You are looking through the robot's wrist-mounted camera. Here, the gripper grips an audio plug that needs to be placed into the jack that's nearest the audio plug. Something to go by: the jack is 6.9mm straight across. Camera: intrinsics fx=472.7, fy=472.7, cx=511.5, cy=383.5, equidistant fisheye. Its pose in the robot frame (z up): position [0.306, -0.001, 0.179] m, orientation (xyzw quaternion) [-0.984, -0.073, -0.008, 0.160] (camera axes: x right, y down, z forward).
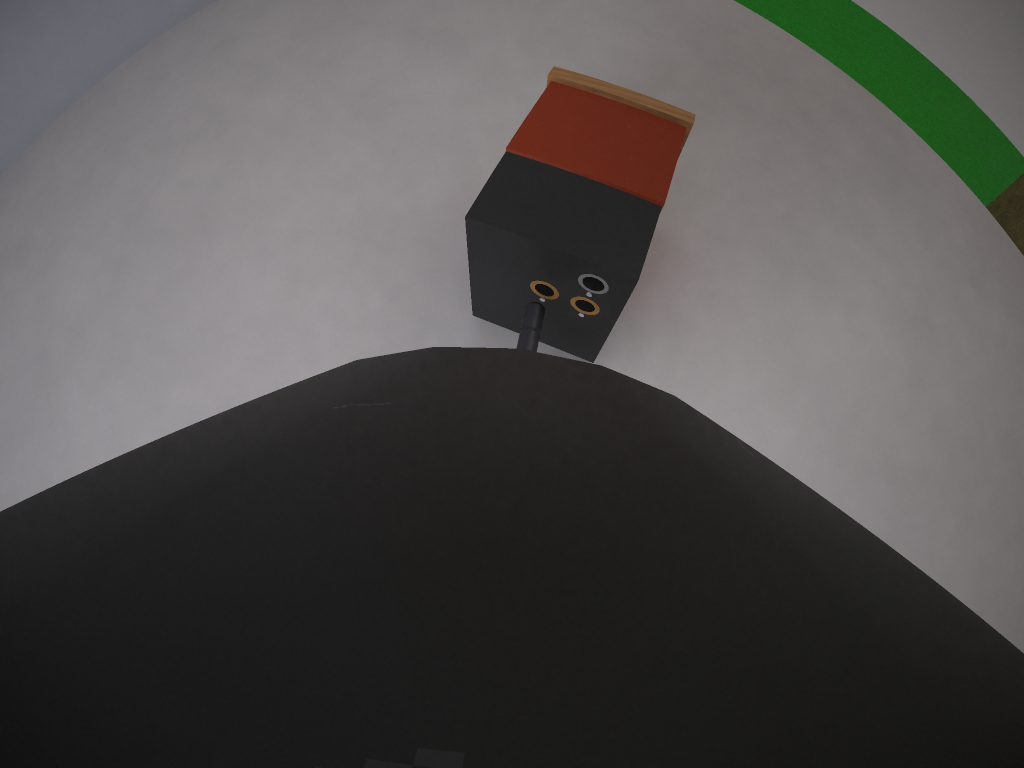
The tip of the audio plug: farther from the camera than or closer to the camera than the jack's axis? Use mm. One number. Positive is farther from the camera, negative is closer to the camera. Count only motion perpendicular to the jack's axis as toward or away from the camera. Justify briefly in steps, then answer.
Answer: Tip at (536, 304), jack at (544, 290)
Gap along the axis ≈ 7.9 mm
Pushed straight in, it lands at (544, 285)
Its miss has a component of 4.5 px closer to the camera
Scale that way ≈ 1.52 px/mm
Offset = 4.5 / 1.52 = 3.0 mm
So: -3.0
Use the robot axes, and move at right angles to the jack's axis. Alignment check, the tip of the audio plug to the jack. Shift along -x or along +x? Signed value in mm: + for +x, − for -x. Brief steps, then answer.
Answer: Move right ≈ 0.5 mm, along [0.96, -0.25, -0.11]
Move farther from the camera ≈ 3.0 mm, along [-0.11, 0.03, -0.99]
x: 0.5 × 0.96 + 3.0 × -0.11 = 0.1 mm
So: 0.1
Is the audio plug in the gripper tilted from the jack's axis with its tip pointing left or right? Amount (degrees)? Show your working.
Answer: Tip at (536, 304)
10 mm back along its center line: (530, 333)
If it were straight, that would be at (524, 331)
The difference has a component of 6.2 px right
At about 3.23 px/mm, that's 6.2 / 3.23 = 1.9 mm
Its tail end leans asin(1.9 / 10) = 11° that way, so its tip points left
So: 11 deg left
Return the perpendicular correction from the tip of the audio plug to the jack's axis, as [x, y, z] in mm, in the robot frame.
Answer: [0.2, -0.1, -3.0]
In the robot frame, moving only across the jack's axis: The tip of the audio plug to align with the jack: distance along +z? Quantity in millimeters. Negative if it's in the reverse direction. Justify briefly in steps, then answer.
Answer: Move right ≈ 0.5 mm, along [0.96, -0.25, -0.11]
Move farther from the camera ≈ 3.0 mm, along [-0.11, 0.03, -0.99]
z: 0.5 × -0.11 + 3.0 × -0.99 = -3.0 mm
So: -3.0
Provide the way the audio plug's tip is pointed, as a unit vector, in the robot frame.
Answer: [0.06, 1.00, 0.07]
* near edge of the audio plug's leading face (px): (537, 302)
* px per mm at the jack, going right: 3.0
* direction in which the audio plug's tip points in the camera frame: [0.21, -0.95, 0.25]
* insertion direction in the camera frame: [0.38, -0.87, 0.30]
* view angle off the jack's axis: 60 deg
